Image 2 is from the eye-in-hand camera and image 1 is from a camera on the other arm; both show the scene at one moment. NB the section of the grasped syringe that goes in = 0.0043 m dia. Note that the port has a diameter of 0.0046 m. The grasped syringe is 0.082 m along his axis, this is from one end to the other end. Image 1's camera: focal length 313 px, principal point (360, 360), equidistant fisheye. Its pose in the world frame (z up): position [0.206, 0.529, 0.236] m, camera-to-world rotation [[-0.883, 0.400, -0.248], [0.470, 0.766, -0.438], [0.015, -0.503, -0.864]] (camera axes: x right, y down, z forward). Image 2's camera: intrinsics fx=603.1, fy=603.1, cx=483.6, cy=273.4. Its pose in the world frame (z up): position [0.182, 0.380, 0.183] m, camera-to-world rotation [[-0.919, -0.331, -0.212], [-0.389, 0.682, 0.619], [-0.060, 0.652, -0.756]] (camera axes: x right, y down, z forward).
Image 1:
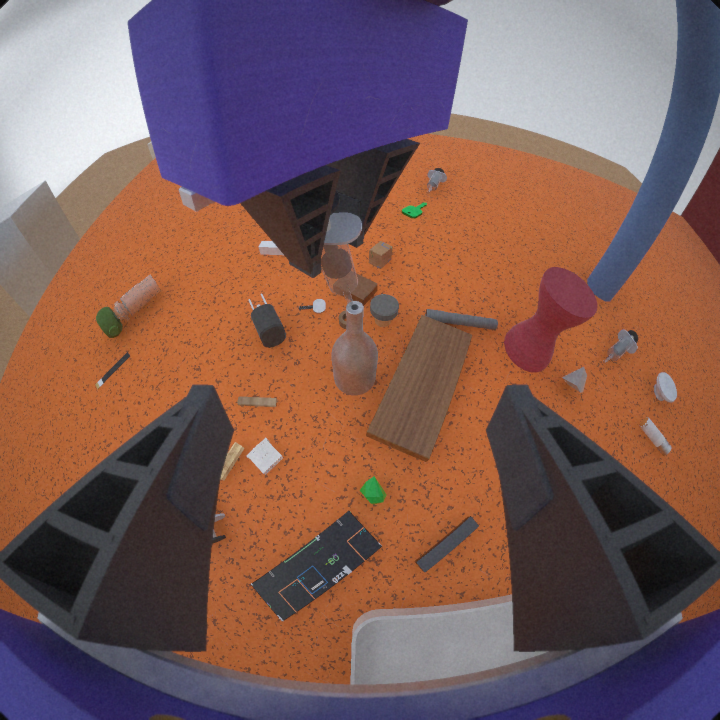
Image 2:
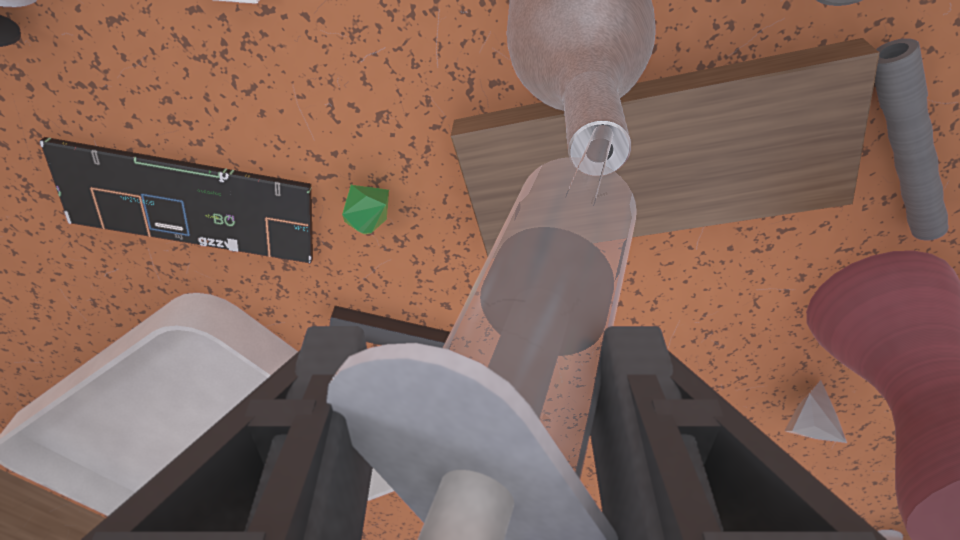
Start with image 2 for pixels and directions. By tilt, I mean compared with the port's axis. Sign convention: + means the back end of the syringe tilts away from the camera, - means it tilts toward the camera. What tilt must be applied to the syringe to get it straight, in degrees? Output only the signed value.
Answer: +4

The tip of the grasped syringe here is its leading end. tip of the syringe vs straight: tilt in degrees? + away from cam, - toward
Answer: +4°

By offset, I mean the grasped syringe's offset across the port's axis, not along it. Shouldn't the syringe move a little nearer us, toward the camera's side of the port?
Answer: No

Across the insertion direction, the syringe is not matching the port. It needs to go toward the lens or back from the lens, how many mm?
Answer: Back from the lens, 3.2 mm.

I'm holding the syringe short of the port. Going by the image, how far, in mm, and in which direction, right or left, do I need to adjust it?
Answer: 1.0 mm, left

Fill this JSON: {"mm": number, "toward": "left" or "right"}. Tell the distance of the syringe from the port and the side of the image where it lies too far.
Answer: {"mm": 1.0, "toward": "right"}
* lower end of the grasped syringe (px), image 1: (350, 303)
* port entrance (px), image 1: (354, 307)
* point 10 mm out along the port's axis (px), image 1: (354, 296)
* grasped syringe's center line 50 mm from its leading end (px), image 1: (332, 252)
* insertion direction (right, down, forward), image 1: [-0.01, 0.50, 0.86]
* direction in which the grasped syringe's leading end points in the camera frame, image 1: [0.14, 0.33, 0.93]
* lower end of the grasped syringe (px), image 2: (602, 134)
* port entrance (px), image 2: (599, 150)
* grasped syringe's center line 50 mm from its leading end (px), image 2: (528, 348)
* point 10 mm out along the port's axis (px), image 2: (604, 182)
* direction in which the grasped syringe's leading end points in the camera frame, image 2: [0.30, -0.62, 0.73]
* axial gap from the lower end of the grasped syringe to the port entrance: 0.06 cm
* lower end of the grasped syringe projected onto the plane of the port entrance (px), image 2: (602, 132)
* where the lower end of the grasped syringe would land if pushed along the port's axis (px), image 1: (350, 304)
